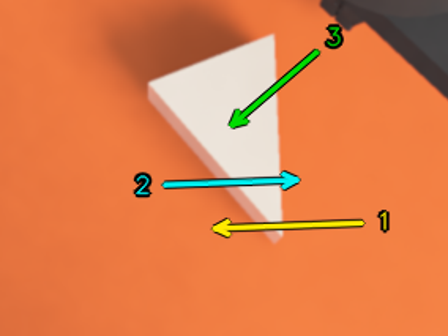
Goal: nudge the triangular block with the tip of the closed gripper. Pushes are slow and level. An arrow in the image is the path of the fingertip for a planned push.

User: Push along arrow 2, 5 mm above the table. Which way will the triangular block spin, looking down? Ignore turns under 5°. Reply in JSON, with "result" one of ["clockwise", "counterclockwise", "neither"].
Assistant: {"result": "counterclockwise"}
